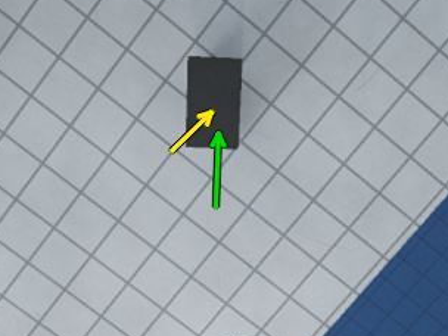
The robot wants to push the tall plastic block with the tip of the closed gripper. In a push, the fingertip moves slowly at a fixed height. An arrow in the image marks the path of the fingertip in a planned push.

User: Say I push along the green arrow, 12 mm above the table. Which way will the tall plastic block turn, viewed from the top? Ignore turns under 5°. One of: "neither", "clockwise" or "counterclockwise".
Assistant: neither
